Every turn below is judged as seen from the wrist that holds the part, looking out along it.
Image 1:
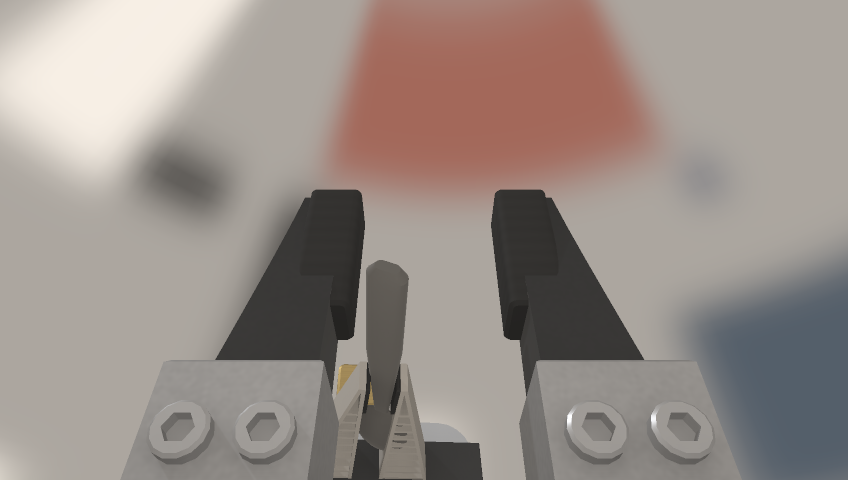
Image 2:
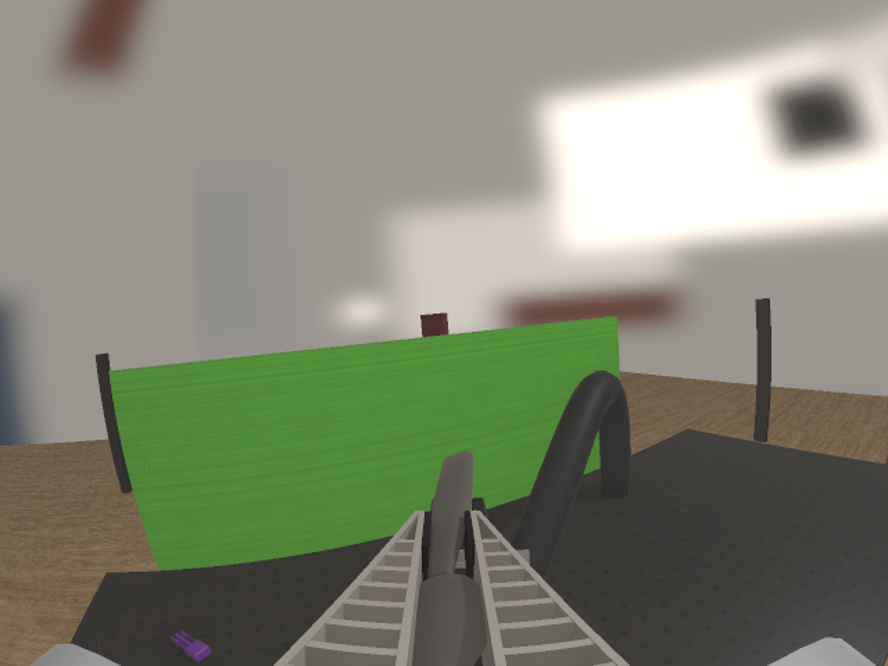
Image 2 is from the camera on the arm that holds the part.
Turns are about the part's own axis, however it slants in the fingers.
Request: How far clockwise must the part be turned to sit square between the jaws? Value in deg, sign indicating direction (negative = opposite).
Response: 22

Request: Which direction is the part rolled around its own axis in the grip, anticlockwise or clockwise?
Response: Anticlockwise

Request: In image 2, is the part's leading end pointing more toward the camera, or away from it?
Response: Away

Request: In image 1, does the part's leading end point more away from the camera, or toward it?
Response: Toward
